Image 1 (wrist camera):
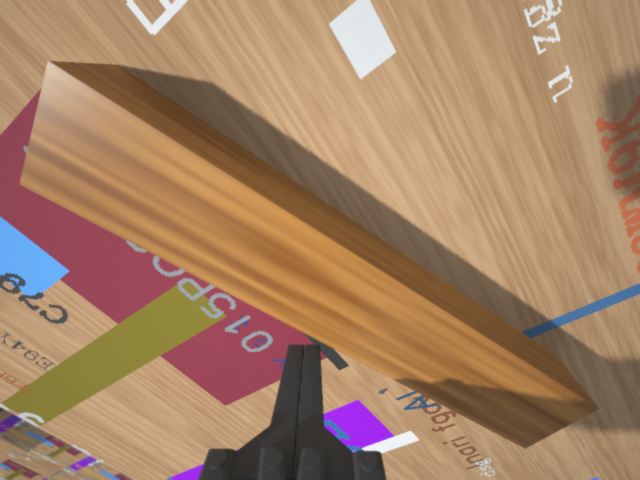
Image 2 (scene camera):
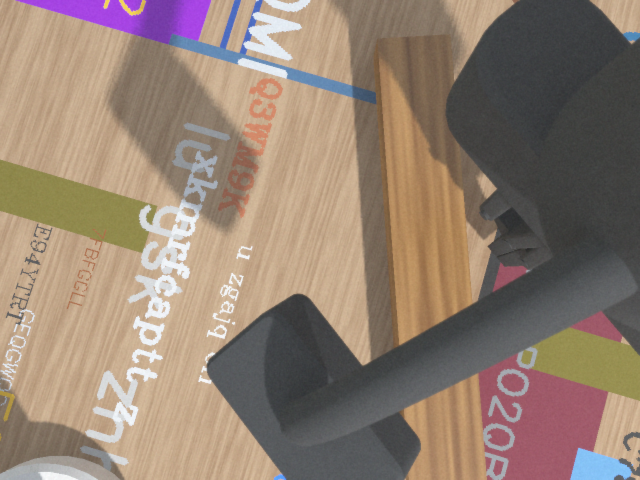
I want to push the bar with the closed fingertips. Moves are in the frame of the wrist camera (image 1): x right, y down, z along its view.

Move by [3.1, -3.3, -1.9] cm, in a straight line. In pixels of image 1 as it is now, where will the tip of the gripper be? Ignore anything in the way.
[393, 275]

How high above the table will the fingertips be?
1.4 cm

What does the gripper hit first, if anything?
The bar

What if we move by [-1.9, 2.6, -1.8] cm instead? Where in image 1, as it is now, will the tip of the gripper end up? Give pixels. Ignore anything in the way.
[246, 450]
